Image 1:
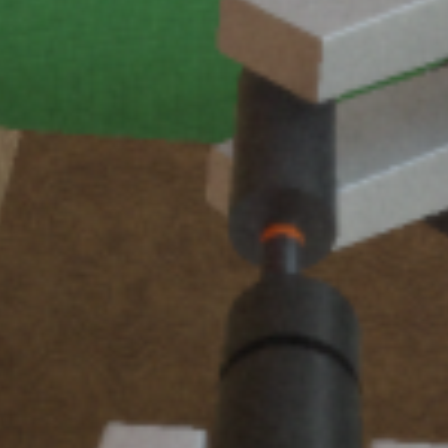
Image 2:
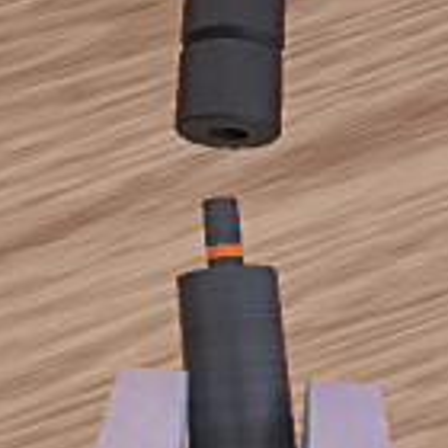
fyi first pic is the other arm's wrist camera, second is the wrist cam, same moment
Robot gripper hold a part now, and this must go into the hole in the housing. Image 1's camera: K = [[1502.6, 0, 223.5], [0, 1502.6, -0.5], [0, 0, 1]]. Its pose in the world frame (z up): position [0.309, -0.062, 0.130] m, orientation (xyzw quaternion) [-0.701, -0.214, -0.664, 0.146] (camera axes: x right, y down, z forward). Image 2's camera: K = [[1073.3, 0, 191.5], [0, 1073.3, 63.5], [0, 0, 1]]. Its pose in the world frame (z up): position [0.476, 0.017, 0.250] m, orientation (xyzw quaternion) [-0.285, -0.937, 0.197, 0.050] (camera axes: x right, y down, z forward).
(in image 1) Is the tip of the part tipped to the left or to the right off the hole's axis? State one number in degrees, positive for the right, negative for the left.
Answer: 1
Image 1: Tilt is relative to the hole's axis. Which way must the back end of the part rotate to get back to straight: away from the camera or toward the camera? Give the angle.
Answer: Away from the camera, 8°
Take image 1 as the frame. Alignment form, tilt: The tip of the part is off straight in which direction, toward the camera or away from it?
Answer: The tip is off straight by 8° away from the camera.
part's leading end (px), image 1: [281, 286]
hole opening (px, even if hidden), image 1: [292, 329]
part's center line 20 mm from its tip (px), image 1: [284, 164]
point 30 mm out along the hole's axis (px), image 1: [300, 174]
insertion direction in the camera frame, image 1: [-0.07, 0.39, -0.92]
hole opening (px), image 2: [227, 134]
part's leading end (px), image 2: [219, 200]
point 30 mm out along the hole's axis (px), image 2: [213, 394]
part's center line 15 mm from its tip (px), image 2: [231, 329]
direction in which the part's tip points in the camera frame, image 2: [-0.08, -0.93, 0.35]
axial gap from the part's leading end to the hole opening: 7.8 mm
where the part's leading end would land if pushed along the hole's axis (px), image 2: [223, 137]
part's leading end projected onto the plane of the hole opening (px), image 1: [278, 332]
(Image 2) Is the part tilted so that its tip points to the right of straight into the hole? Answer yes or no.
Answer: no
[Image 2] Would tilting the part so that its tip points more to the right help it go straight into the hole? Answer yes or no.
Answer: yes
